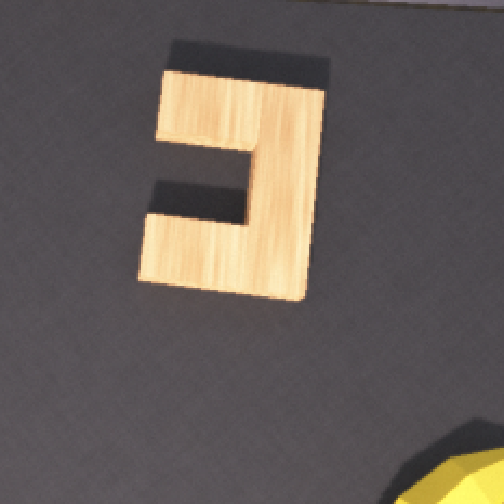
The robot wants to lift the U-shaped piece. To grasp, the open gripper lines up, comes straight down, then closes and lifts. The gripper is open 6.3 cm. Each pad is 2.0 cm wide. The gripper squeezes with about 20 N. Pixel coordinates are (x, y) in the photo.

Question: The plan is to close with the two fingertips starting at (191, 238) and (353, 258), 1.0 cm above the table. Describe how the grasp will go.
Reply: A finger hits the U-shaped piece on the way in.
